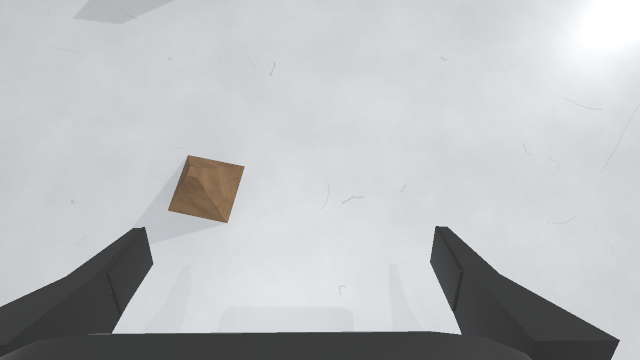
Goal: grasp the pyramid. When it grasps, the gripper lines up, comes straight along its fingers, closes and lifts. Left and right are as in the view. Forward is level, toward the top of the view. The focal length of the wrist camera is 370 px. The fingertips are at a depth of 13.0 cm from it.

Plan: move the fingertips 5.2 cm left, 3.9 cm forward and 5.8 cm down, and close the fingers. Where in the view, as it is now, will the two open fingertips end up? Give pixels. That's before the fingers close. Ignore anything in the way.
(108, 191) and (295, 190)

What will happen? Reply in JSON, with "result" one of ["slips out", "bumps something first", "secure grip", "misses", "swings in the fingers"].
{"result": "slips out"}

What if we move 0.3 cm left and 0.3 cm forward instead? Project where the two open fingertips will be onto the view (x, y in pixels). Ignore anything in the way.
(143, 237) and (423, 235)

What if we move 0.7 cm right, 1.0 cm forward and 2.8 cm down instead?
(196, 234) and (426, 233)

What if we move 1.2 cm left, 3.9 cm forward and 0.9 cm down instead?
(143, 152) and (385, 152)

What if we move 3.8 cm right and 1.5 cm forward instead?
(261, 204) and (531, 203)

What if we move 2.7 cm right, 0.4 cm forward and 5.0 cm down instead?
(252, 256) and (458, 255)

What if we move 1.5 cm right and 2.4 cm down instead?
(210, 256) and (450, 255)

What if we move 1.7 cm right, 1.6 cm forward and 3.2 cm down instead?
(224, 223) and (445, 222)
